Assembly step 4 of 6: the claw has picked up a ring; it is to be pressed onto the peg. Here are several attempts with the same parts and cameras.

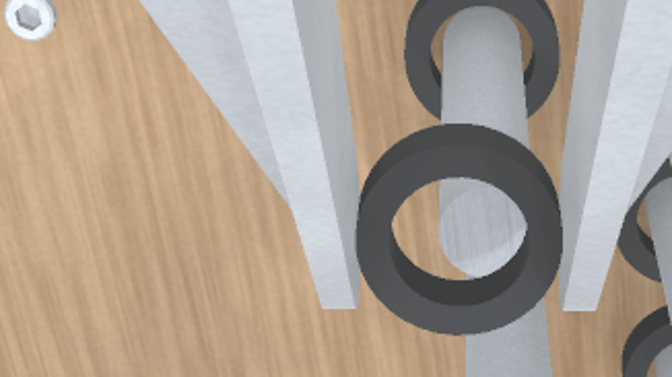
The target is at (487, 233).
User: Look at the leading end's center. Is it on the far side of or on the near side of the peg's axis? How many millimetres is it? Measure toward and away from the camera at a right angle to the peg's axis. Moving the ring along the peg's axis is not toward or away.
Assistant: 3 mm to the near side
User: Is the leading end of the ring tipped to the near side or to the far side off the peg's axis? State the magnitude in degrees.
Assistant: 0°
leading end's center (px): (459, 218)
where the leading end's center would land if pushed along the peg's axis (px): (459, 202)
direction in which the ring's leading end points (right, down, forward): [-0.04, -0.56, 0.83]
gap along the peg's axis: 4 mm

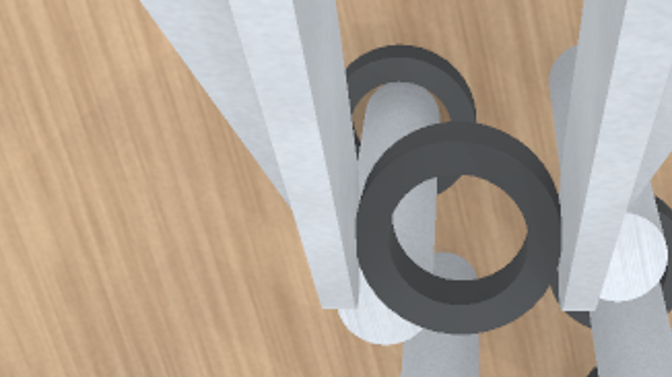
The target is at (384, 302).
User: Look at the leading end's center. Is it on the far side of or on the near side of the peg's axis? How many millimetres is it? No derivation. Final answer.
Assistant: 13 mm to the near side
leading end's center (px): (460, 217)
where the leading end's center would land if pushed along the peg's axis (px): (460, 196)
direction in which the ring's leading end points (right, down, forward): [0.00, -0.54, 0.84]
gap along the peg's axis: 6 mm

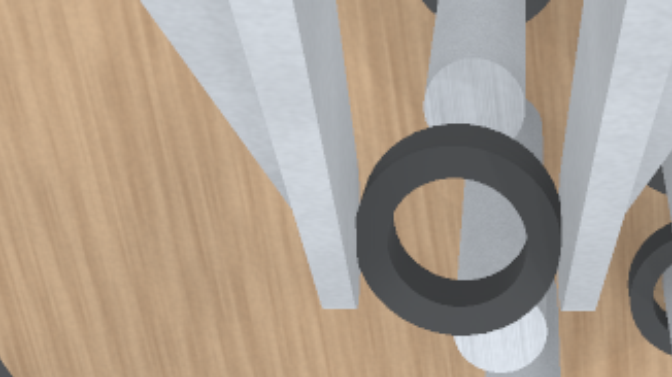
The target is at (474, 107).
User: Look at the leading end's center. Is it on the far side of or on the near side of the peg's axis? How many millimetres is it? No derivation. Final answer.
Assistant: 9 mm to the far side
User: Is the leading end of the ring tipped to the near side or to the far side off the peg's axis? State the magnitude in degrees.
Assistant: 0°
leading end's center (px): (461, 218)
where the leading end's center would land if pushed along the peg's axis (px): (463, 192)
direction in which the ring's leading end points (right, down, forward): [0.04, -0.57, 0.82]
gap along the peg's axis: 6 mm

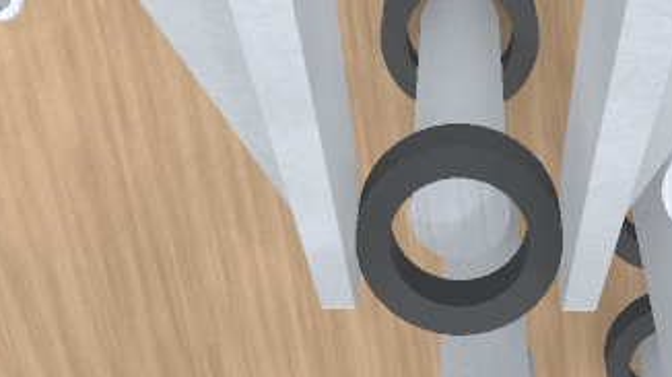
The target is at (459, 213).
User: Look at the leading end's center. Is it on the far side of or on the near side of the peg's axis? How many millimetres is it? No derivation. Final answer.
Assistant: 0 mm
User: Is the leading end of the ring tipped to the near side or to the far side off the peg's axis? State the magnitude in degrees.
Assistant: 0°
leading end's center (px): (459, 218)
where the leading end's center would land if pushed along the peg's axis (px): (459, 213)
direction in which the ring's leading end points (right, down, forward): [-0.04, -0.57, 0.82]
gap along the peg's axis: 1 mm

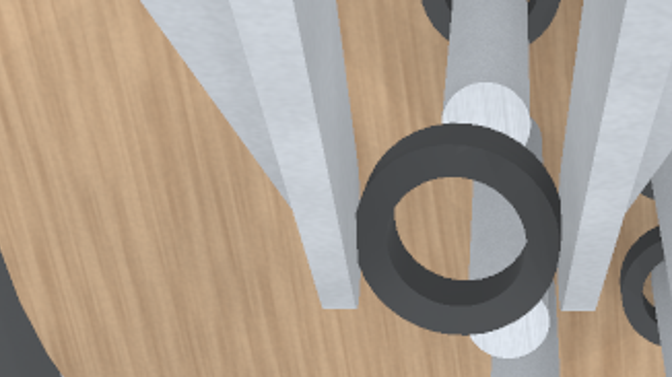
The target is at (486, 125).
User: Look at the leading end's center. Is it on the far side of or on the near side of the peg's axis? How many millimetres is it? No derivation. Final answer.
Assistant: 1 mm to the near side
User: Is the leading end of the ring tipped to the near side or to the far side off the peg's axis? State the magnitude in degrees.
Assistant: 0°
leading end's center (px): (462, 218)
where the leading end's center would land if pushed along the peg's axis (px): (468, 115)
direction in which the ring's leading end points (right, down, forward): [0.07, -0.56, 0.83]
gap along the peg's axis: 28 mm

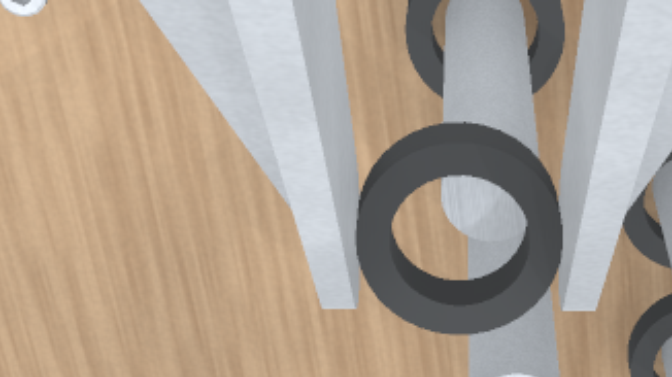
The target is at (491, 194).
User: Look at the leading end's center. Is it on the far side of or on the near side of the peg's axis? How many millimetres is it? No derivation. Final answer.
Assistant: 2 mm to the far side
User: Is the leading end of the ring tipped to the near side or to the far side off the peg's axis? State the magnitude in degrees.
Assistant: 0°
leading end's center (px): (459, 218)
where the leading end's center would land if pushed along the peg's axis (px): (459, 216)
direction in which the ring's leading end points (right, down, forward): [-0.05, -0.55, 0.84]
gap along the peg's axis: 0 mm

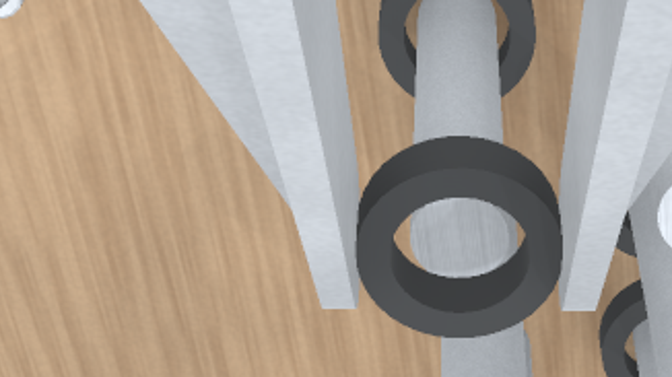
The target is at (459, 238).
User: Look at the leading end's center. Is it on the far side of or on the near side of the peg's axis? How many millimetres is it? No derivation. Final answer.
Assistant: 4 mm to the near side
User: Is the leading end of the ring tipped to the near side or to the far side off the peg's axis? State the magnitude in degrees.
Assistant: 6° to the near side
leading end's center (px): (459, 222)
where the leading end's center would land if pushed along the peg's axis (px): (458, 205)
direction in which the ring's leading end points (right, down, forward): [-0.05, -0.70, 0.71]
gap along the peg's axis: 4 mm

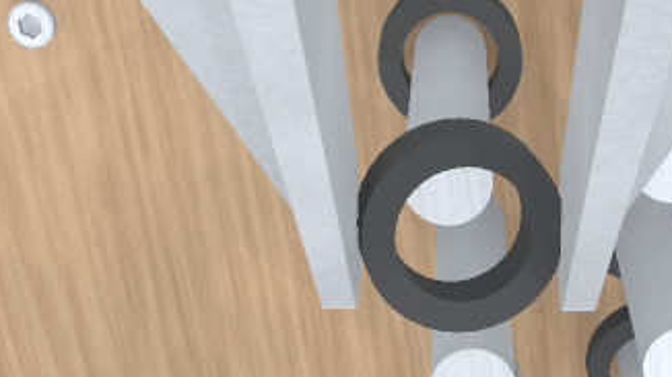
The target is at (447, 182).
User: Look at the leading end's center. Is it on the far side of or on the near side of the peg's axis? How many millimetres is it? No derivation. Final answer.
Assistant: 3 mm to the near side
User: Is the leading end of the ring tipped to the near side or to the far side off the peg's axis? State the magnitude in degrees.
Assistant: 1° to the far side
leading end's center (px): (454, 216)
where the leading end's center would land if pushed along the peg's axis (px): (455, 155)
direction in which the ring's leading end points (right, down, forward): [-0.22, -0.47, 0.86]
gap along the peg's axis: 20 mm
